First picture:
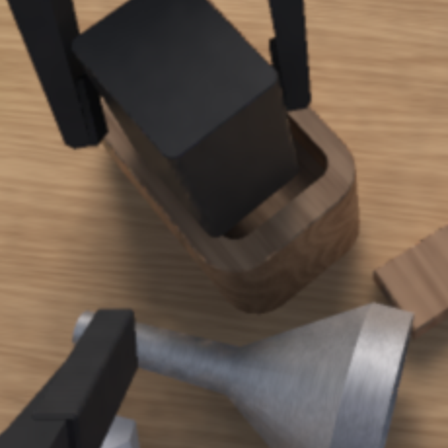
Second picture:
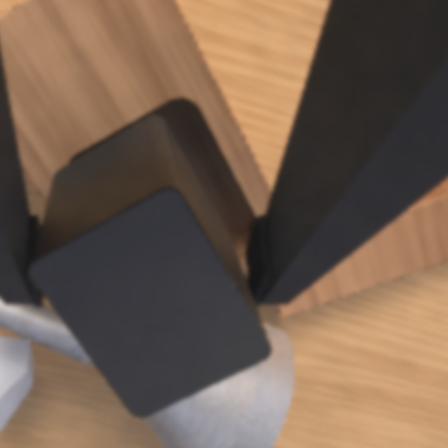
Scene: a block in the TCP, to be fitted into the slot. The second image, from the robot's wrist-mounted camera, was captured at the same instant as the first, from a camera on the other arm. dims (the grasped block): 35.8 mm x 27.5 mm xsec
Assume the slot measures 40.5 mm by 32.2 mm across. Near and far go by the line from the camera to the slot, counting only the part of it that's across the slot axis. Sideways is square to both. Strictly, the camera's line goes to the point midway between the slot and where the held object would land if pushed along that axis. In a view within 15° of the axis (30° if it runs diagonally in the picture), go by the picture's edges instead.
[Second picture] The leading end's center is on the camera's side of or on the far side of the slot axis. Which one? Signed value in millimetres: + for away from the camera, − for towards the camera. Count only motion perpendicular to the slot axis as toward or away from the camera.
0
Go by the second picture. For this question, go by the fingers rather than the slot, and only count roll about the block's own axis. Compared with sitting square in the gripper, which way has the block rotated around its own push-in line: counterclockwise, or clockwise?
It has rotated counterclockwise, by 31 degrees.
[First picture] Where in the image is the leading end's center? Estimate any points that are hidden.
[214, 155]
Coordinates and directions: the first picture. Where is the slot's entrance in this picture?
[234, 148]
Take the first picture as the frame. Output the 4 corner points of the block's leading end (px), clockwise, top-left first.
[127, 140], [214, 75], [303, 171], [214, 242]
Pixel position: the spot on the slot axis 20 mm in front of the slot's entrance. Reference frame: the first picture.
[220, 111]
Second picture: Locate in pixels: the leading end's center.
[144, 210]
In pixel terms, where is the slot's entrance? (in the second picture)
[167, 205]
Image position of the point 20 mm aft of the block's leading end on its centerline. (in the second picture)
[147, 246]
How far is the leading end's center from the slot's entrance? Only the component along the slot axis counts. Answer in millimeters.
0 mm
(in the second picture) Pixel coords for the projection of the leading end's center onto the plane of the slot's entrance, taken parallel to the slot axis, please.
[144, 210]
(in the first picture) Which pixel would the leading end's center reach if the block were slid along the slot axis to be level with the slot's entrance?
[214, 156]
